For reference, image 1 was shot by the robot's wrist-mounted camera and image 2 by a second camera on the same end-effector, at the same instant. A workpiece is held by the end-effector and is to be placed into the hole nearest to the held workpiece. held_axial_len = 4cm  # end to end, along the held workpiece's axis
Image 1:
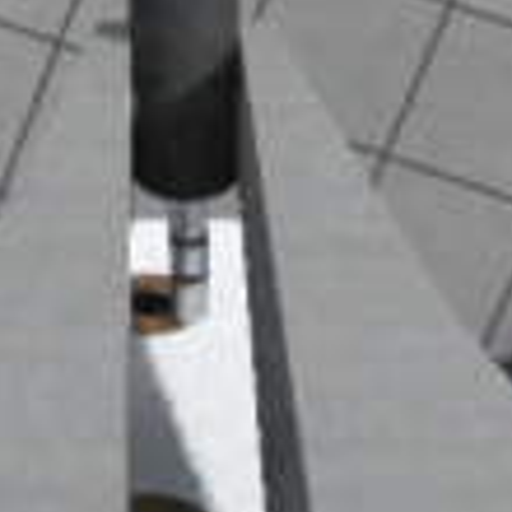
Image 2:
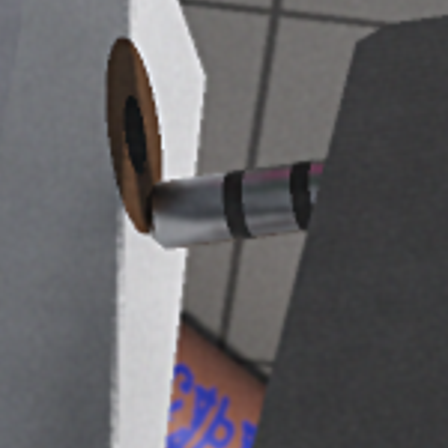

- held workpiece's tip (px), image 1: [189, 316]
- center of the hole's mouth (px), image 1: [148, 303]
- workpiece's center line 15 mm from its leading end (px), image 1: [186, 162]
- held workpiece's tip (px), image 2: [153, 216]
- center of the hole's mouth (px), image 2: [134, 135]
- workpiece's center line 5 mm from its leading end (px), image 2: [247, 204]
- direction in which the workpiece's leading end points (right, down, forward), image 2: [-0.98, 0.15, 0.13]
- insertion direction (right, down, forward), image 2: [-0.98, 0.15, 0.10]
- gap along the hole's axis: 0.2 mm
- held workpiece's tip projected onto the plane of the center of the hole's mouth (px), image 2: [149, 217]
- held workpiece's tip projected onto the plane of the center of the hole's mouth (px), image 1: [189, 318]
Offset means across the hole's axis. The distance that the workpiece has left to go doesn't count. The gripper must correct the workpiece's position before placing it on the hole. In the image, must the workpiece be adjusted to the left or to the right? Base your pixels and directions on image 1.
To the left
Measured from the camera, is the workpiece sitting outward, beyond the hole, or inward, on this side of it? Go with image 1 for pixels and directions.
Inward
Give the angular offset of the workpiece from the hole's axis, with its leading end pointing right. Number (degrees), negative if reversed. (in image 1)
+1
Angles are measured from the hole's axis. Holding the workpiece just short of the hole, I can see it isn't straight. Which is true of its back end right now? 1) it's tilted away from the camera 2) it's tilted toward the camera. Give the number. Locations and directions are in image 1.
2
